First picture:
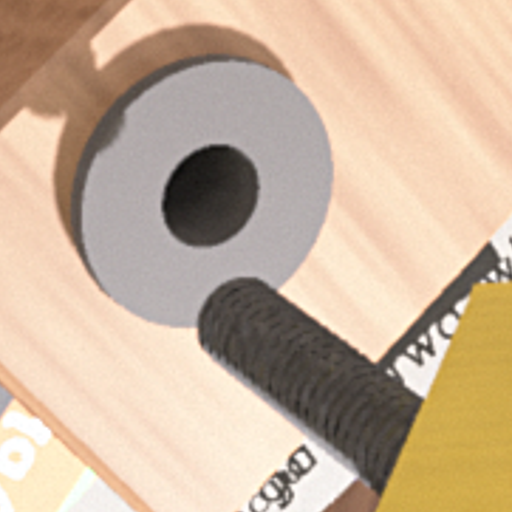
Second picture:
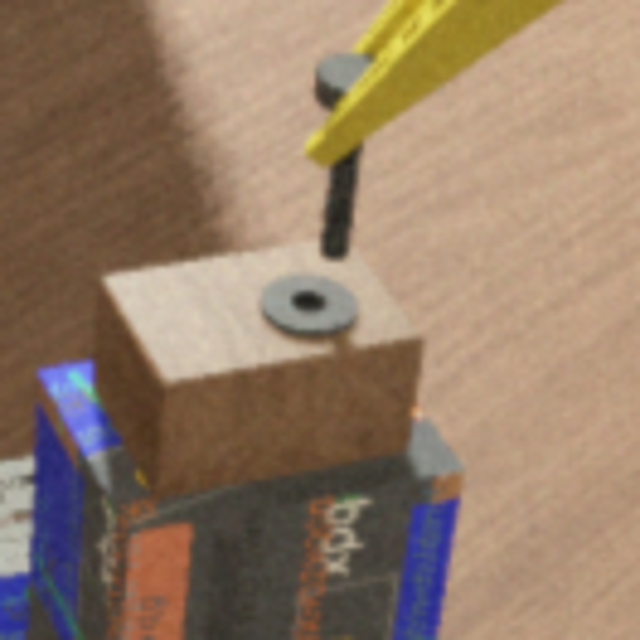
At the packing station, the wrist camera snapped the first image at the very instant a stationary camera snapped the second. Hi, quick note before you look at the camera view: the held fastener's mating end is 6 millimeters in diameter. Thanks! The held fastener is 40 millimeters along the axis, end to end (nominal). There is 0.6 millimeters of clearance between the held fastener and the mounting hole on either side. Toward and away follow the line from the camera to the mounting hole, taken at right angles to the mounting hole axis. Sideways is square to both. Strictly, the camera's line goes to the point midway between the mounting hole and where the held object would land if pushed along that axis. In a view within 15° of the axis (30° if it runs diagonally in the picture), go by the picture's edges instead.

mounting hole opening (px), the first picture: [211, 196]
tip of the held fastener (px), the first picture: [235, 318]
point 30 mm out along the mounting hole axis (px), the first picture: [450, 359]
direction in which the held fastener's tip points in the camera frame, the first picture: [-0.55, -0.26, 0.79]
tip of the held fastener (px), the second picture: [333, 254]
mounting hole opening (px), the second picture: [309, 301]
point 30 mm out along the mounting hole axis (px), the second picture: [324, 168]
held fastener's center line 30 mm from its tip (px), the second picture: [350, 117]
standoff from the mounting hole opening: 8 mm
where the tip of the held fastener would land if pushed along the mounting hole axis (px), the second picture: [329, 290]
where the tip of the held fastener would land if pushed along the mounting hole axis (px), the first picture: [176, 274]
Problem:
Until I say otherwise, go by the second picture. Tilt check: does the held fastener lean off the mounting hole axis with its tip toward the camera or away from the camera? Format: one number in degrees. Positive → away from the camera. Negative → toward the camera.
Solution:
-1
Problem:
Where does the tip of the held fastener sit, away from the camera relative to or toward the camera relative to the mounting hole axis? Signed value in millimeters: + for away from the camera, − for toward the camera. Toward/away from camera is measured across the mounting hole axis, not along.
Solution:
+4
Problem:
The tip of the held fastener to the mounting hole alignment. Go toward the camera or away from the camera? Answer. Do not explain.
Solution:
toward
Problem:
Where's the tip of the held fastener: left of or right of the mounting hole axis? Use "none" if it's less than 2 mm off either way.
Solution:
right
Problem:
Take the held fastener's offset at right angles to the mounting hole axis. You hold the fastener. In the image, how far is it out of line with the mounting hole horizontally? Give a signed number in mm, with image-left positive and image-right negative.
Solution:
-4 mm
